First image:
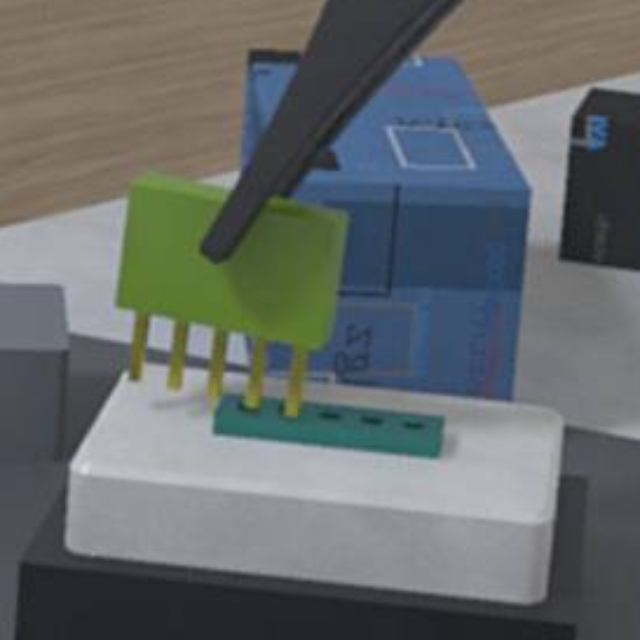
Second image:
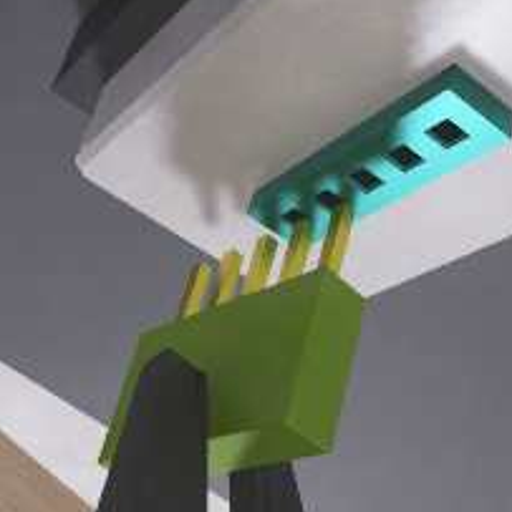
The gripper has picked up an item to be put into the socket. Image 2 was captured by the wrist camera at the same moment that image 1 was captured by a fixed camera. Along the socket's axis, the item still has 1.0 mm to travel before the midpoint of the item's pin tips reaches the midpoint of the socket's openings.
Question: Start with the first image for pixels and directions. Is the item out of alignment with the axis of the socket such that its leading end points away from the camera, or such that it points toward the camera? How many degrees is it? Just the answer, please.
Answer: Toward, 1°
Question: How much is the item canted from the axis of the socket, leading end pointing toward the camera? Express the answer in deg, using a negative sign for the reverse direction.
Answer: +1
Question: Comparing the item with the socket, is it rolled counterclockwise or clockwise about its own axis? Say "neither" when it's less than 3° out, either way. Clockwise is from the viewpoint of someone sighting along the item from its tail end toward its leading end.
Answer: Clockwise
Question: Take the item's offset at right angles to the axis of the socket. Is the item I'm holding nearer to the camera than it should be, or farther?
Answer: It's farther than it should be.
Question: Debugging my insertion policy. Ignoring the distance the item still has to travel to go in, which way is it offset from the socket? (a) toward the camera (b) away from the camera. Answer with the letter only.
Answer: b
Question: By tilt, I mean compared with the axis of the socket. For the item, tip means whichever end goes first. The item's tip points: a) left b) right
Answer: a
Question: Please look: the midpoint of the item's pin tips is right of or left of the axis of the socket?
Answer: Left
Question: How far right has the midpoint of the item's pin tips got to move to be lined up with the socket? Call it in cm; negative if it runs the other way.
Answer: +2.27
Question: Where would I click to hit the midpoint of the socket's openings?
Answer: [330, 414]
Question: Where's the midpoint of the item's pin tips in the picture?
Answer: [213, 396]
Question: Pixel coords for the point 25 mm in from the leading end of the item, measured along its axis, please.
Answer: [229, 271]
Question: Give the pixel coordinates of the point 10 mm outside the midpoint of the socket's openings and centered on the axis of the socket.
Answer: [334, 365]
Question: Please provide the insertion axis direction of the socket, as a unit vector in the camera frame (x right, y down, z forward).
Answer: [-0.09, 0.99, 0.14]
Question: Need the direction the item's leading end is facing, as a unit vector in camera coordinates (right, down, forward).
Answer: [-0.14, 0.98, 0.12]
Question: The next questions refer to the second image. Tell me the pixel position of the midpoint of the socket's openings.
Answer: [364, 181]
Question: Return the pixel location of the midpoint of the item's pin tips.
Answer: [268, 240]
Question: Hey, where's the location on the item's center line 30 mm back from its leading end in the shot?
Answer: [220, 400]
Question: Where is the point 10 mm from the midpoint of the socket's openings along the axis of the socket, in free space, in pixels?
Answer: [349, 238]
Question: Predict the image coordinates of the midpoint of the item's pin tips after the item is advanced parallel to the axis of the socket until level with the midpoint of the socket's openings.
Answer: [269, 234]
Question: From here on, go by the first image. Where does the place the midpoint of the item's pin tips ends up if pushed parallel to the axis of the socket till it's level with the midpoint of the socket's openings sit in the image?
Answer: [212, 402]
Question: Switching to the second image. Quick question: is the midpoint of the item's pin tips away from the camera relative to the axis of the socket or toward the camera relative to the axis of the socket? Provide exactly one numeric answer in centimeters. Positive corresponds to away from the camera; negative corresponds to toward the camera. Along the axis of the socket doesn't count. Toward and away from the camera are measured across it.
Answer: +1.98
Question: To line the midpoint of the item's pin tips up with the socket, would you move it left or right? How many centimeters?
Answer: Right, 1.15 cm
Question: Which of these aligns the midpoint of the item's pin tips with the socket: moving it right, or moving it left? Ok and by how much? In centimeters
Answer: Right, 1.15 cm
